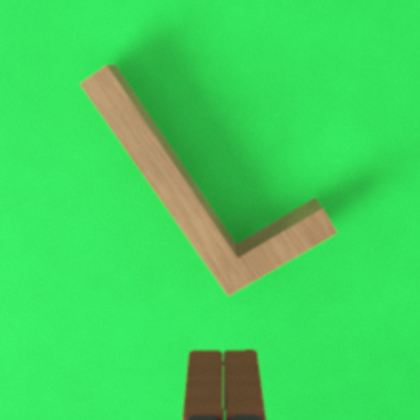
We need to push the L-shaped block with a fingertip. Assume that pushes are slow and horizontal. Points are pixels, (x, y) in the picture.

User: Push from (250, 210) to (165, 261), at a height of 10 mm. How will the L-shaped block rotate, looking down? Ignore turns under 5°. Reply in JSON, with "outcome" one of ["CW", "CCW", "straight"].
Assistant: {"outcome": "CW"}
